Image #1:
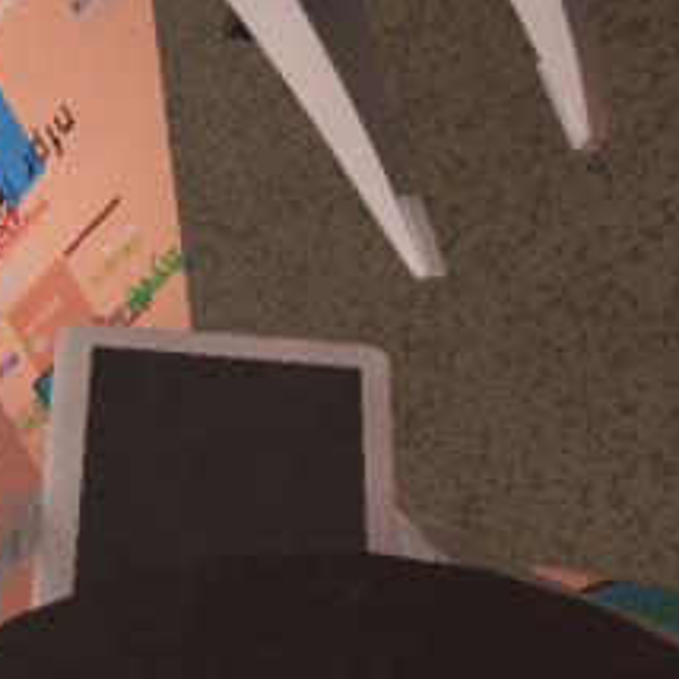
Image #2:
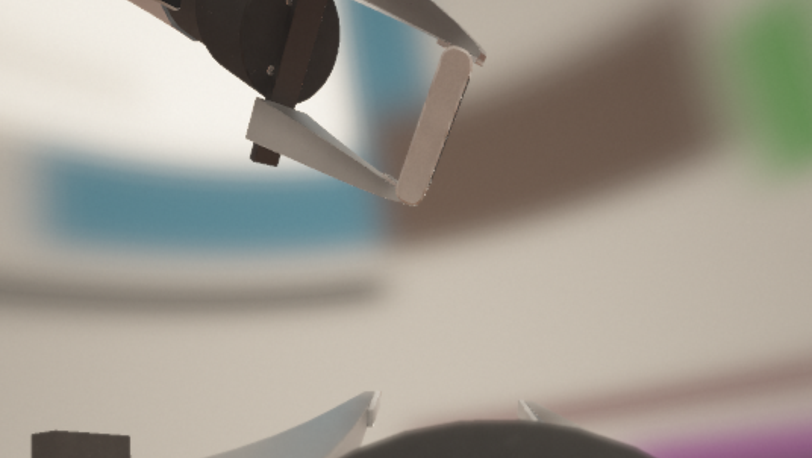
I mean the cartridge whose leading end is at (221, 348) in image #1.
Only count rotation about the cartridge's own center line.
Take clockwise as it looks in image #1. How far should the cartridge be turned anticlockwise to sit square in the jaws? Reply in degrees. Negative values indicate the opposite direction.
5
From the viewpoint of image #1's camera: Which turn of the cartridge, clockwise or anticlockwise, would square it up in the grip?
Anticlockwise
